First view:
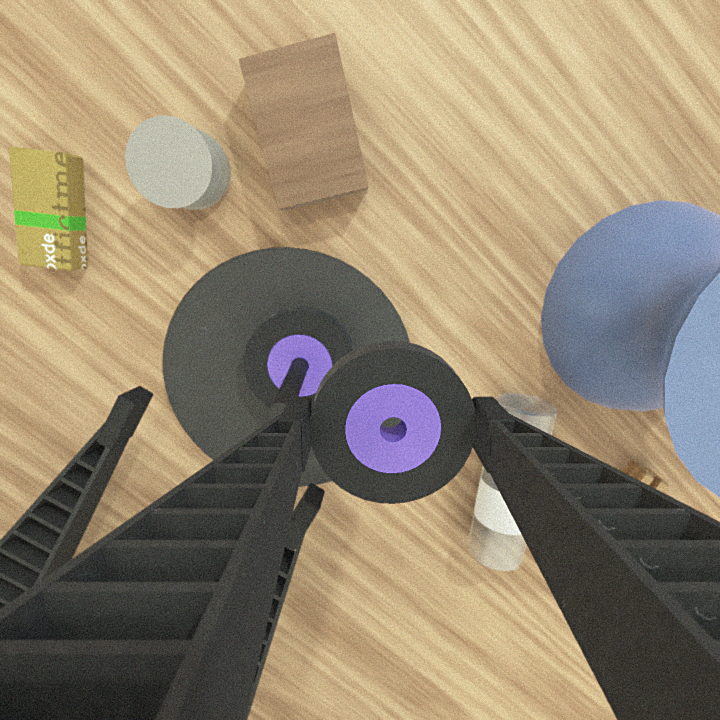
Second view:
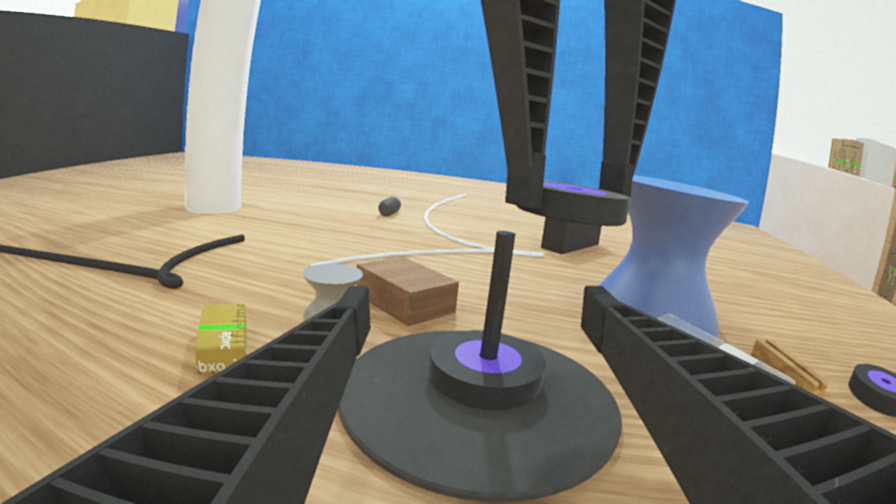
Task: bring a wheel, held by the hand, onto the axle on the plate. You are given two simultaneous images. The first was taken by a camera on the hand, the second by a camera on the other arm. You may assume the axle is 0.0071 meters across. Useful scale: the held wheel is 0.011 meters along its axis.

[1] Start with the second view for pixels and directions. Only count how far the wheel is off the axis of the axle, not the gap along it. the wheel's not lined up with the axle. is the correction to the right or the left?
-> to the left

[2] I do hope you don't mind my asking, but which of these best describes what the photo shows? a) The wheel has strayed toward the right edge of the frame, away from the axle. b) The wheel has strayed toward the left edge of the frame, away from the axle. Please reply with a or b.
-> a

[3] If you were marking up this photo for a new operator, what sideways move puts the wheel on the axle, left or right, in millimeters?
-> Left, 23.5 mm

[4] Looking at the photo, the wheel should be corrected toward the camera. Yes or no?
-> Yes

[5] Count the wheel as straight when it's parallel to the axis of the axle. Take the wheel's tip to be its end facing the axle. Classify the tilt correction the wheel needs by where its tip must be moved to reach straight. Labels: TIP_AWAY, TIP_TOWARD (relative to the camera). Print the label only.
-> TIP_AWAY
